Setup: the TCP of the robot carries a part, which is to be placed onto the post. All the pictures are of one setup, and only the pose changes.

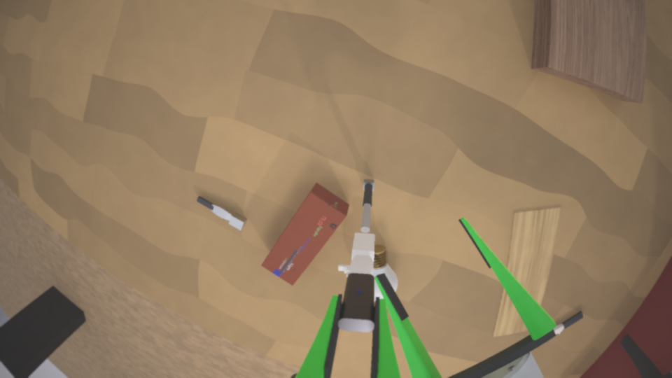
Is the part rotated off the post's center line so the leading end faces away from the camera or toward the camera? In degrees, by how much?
0°
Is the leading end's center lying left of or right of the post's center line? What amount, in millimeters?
0.0 mm
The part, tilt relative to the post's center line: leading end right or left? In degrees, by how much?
0°
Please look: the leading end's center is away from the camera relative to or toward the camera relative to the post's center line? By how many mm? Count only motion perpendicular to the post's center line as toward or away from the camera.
0.0 mm
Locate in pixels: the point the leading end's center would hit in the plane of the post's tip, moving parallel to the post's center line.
(365, 229)
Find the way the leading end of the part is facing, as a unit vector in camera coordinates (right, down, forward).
[0.12, -0.30, 0.94]

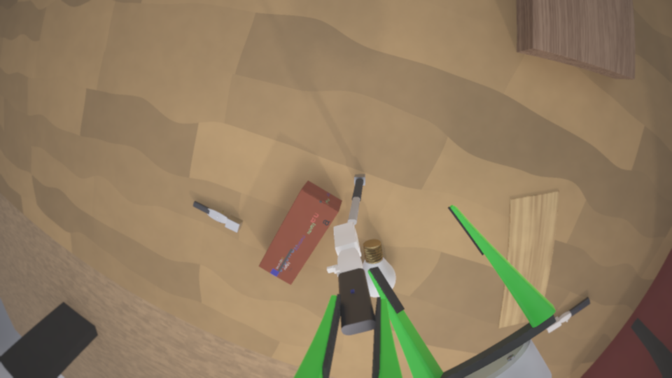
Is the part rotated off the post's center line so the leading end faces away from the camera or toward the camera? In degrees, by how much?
toward, 5°
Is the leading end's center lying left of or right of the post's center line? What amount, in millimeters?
left, 2.8 mm
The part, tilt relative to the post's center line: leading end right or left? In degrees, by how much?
left, 11°
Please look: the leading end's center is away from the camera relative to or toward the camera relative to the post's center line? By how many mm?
toward, 1.2 mm
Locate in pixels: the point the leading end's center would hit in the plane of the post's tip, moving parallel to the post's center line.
(347, 219)
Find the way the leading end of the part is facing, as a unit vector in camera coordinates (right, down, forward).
[-0.05, -0.41, 0.91]

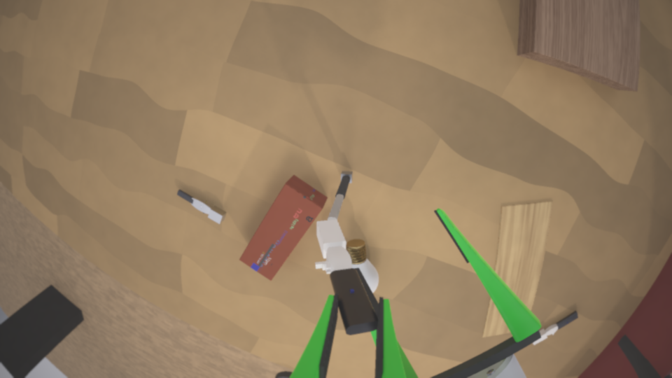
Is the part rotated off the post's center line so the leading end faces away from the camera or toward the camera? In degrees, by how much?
toward, 3°
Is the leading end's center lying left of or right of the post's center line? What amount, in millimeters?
left, 1.5 mm
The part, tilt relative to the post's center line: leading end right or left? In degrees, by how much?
left, 22°
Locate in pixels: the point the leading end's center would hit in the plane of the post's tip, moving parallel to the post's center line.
(329, 219)
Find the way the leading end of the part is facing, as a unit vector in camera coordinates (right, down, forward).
[-0.22, -0.45, 0.87]

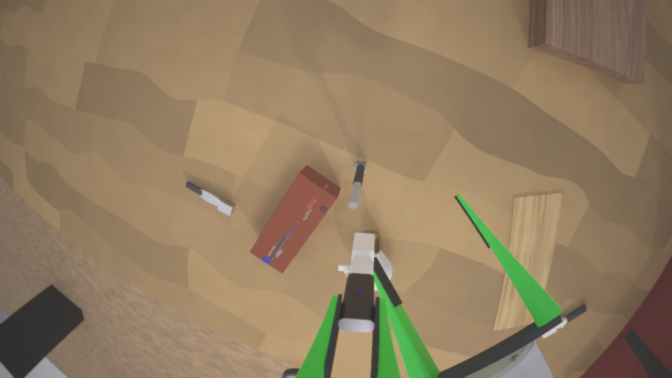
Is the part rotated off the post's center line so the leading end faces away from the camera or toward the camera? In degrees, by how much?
0°
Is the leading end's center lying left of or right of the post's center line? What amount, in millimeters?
right, 8.6 mm
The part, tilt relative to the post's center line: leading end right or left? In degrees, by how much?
0°
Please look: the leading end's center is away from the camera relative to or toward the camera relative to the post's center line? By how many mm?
away, 16.9 mm
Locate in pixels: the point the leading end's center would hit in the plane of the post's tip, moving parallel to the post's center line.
(364, 234)
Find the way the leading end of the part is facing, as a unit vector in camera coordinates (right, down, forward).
[0.12, -0.30, 0.94]

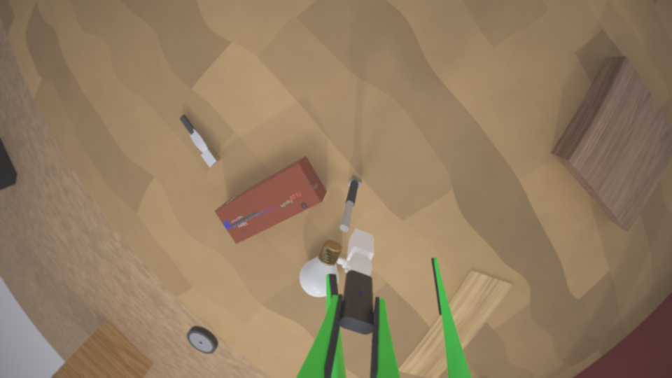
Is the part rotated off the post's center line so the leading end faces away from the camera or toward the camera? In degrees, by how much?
toward, 1°
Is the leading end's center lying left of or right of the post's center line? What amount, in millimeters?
right, 10.1 mm
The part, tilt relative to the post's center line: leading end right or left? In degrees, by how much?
left, 2°
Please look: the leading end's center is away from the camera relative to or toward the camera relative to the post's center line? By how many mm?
away, 2.0 mm
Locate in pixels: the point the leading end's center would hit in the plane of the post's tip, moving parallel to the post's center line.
(361, 234)
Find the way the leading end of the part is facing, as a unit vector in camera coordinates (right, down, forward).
[0.09, -0.33, 0.94]

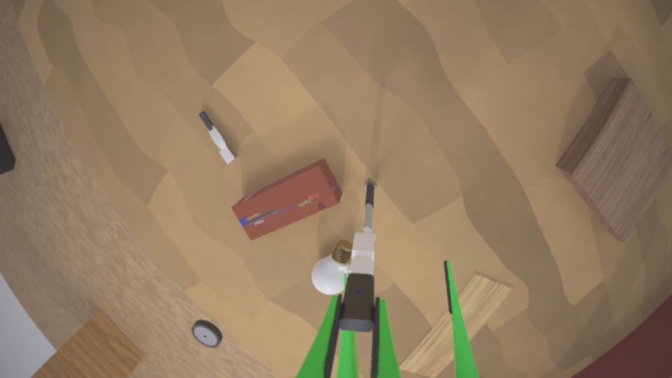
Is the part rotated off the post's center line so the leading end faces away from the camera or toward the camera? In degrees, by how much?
0°
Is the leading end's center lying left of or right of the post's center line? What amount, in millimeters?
left, 1.5 mm
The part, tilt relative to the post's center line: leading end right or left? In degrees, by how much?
0°
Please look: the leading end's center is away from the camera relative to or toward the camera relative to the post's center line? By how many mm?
toward, 0.8 mm
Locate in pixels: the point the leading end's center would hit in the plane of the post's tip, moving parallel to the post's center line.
(365, 228)
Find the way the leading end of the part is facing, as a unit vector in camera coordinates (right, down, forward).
[0.12, -0.30, 0.94]

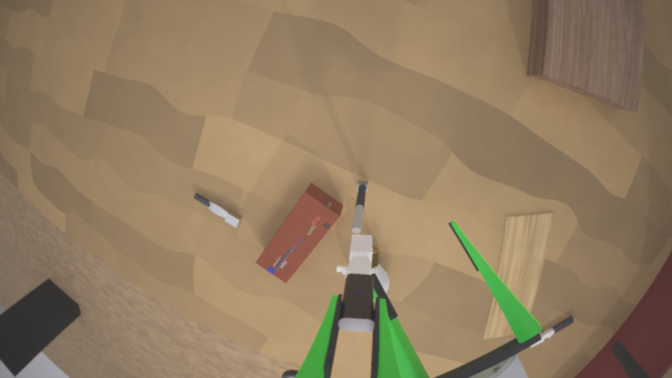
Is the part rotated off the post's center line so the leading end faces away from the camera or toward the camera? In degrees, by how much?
away, 1°
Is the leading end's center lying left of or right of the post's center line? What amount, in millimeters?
right, 3.9 mm
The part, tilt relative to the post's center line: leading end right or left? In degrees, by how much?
left, 1°
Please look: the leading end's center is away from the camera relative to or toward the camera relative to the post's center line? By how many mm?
toward, 2.0 mm
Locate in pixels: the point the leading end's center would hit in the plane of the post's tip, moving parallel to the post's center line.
(363, 228)
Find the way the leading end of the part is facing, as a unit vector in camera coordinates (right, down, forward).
[0.10, -0.29, 0.95]

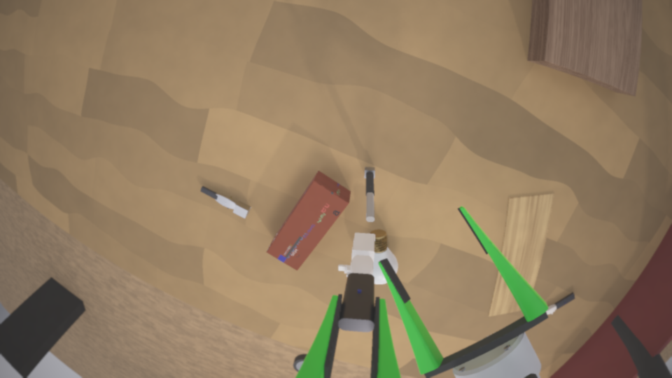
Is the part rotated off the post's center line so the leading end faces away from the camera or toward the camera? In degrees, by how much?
away, 4°
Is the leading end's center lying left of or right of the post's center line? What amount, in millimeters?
left, 3.5 mm
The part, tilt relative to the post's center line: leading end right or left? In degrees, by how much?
right, 1°
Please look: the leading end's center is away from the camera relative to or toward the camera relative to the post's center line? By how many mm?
toward, 0.4 mm
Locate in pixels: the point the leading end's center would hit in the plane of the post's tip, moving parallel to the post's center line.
(364, 218)
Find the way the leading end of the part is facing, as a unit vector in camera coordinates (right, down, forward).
[0.12, -0.30, 0.94]
